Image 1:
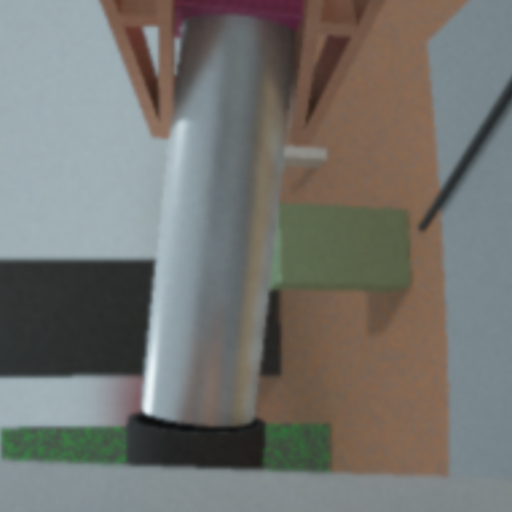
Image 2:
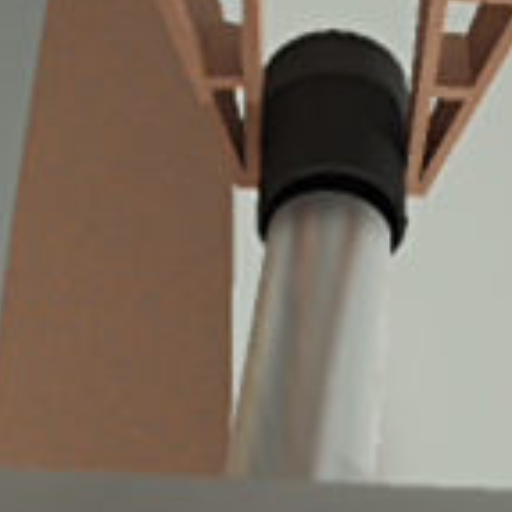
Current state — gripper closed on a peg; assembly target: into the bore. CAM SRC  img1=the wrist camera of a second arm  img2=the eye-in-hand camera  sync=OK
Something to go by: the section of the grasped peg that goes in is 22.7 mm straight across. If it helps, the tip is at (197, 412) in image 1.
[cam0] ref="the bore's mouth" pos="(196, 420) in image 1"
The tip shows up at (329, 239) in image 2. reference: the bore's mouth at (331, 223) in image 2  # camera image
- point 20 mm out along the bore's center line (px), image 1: (200, 319)
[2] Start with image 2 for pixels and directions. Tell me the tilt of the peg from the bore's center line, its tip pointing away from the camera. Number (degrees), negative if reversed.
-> +2
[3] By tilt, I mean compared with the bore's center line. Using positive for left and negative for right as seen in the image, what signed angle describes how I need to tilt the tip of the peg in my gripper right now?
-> 4°
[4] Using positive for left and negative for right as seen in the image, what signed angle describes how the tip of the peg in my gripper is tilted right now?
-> -4°
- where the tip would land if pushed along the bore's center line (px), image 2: (329, 235)
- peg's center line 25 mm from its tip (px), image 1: (211, 289)
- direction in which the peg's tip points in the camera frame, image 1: [-0.10, 0.97, 0.20]
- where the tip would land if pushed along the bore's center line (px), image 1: (197, 417)
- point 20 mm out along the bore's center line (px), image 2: (329, 303)
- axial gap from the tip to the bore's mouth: 1.0 mm
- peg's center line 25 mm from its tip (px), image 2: (317, 338)
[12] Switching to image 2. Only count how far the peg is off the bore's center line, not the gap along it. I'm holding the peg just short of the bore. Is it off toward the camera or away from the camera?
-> It's off away from the camera.
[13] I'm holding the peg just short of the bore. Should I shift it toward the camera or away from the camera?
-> I should shift it toward the camera.
